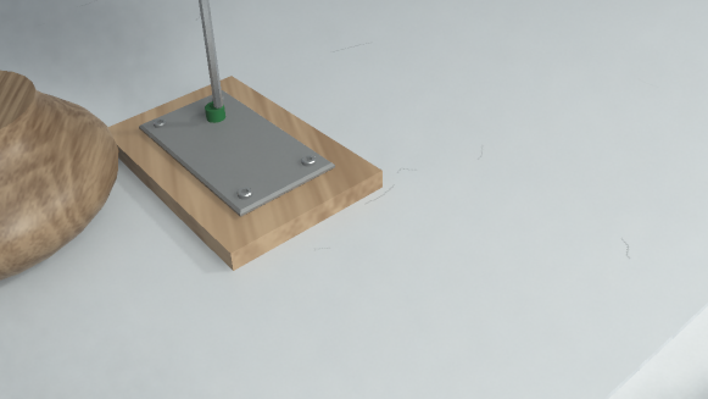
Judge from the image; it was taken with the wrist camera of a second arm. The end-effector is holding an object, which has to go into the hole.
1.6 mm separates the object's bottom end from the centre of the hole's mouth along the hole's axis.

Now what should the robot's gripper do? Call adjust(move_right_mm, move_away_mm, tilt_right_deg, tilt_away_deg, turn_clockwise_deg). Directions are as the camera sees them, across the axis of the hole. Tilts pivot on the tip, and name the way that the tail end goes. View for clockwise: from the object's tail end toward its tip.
adjust(-1.4, 3.8, 0, -1, 5)
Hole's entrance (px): (214, 105)
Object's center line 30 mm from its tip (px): (206, 22)
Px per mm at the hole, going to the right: 3.0
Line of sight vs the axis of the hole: 59.8°
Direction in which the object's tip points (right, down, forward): [0.10, 0.88, 0.45]
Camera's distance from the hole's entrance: 25.0 cm
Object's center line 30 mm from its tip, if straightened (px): (206, 22)
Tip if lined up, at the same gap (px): (213, 101)
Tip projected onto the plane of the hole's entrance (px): (219, 110)
